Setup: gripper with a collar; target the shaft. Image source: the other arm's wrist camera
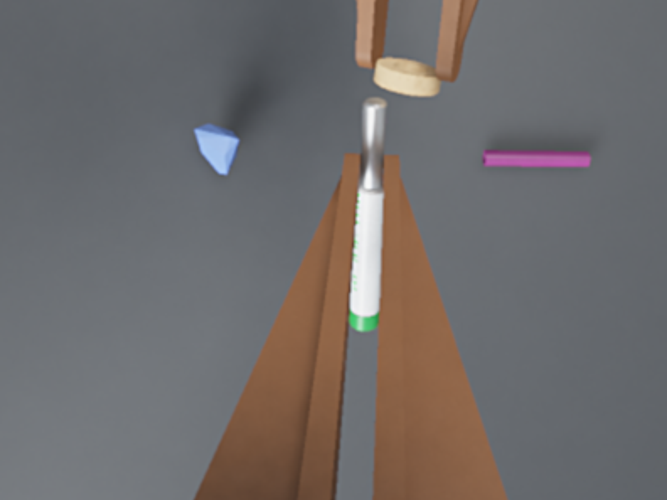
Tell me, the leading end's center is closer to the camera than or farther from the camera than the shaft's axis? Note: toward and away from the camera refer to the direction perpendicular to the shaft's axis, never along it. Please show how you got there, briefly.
Leading end at [406, 85], shaft at [375, 101]
Gap along the axis ≈ 2.5 mm
Pushed straight on, it lands at [405, 95]
Its miss has a component of 8.0 px farther from the camera
Scale that way ≈ 1.46 px/mm
Offset = 8.0 / 1.46 = 5.5 mm
Answer: farther
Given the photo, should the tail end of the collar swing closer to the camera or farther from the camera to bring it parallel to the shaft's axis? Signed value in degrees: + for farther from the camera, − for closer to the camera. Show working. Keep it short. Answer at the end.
If it were straight, the collar would be seen about 70° from end-on
It's seen about 76° from end-on
Its tail end leans 76 - 70 = 6° farther from the camera, so its leading end points closer to the camera
Answer: -6
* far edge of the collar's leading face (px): [405, 78]
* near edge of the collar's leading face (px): [407, 94]
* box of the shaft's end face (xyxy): [365, 97, 384, 105]
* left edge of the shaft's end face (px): [365, 100]
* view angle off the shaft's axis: 68°
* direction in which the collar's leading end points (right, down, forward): [-0.18, 0.91, 0.39]
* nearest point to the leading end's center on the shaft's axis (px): [375, 91]
